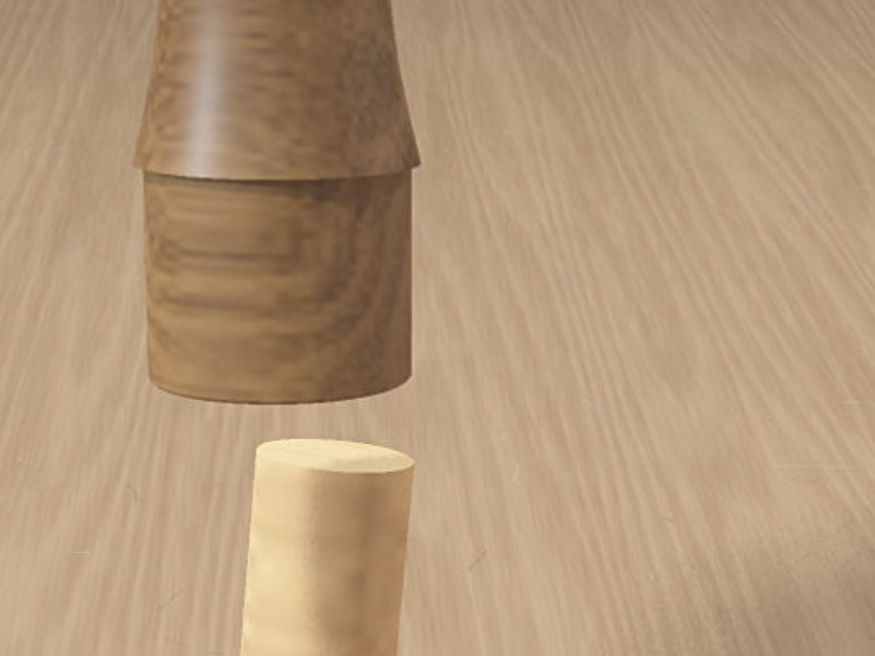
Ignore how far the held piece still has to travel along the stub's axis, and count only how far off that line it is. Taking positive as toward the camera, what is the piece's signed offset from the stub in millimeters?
+27.2 mm
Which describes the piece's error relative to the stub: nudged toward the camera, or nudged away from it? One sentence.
It's nudged toward the camera.
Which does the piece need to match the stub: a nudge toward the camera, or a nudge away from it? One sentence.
It needs a nudge away from the camera.
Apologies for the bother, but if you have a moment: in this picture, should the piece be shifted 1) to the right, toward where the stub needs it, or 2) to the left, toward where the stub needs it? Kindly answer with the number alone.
1
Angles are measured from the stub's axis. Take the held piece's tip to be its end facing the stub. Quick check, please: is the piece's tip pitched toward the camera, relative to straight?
No
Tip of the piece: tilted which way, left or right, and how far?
5° to the right
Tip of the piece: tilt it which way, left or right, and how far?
5° to the left
